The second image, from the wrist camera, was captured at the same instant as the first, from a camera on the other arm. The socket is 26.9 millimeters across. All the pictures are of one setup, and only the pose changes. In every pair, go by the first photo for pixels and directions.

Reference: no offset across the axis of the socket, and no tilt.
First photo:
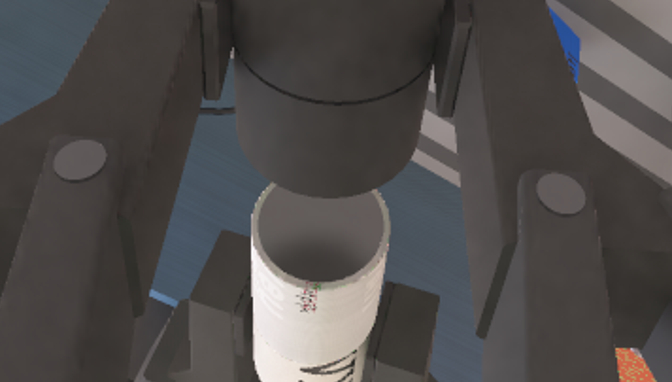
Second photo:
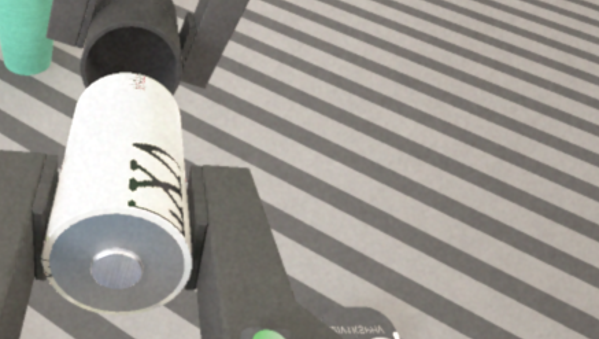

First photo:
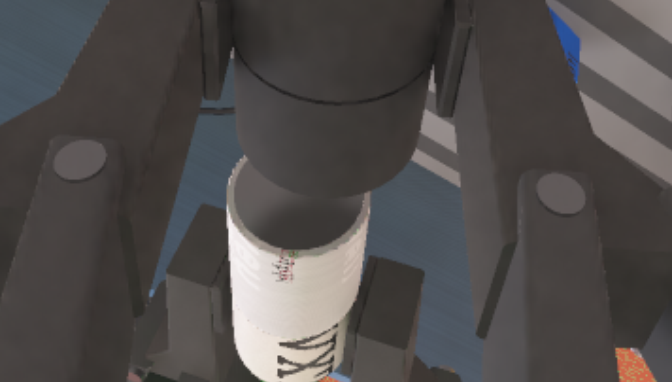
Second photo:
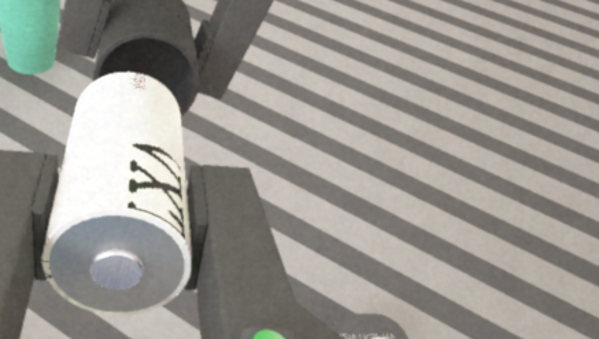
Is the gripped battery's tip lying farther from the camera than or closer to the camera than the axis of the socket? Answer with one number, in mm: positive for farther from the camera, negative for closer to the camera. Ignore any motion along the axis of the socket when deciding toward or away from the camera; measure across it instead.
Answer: 1
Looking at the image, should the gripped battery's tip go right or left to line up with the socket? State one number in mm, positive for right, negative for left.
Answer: 4
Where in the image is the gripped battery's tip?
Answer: (299, 189)

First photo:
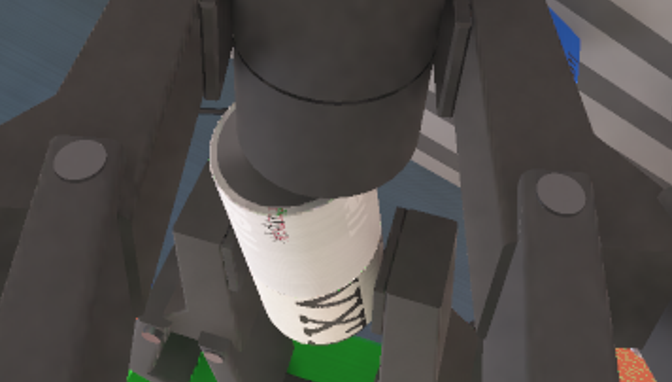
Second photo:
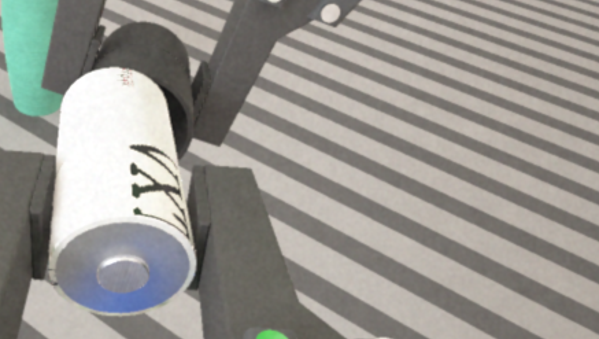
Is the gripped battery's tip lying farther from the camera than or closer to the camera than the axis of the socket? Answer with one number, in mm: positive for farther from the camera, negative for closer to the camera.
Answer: -3
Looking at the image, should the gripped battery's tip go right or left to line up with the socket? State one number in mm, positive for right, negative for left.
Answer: 6
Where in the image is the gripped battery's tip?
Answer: (289, 140)

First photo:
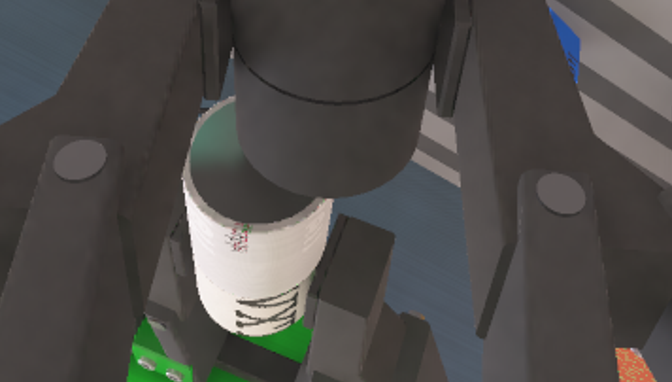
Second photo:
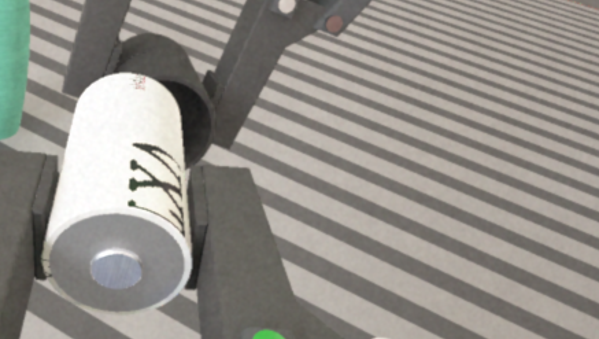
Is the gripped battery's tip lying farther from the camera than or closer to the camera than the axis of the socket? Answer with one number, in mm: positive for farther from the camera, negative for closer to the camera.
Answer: -1
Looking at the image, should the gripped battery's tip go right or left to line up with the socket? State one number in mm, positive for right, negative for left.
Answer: 11
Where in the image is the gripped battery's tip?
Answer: (261, 155)

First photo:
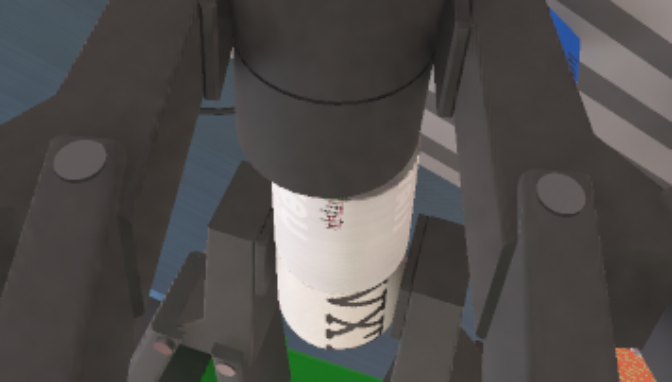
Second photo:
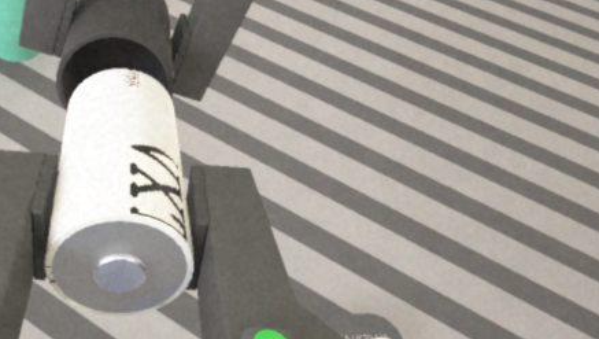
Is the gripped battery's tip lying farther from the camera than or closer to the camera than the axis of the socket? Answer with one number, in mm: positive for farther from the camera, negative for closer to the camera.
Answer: 3
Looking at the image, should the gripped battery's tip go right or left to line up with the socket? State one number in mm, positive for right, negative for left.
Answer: -3
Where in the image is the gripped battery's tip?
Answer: (345, 134)
